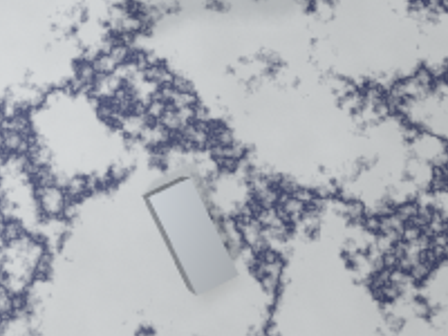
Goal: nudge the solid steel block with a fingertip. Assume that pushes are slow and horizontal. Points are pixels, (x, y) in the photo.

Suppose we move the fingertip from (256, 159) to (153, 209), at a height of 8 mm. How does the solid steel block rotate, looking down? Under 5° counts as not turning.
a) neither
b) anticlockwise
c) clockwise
b

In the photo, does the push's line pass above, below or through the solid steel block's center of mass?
Above it

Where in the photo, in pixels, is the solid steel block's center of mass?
(189, 234)

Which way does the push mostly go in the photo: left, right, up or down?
left
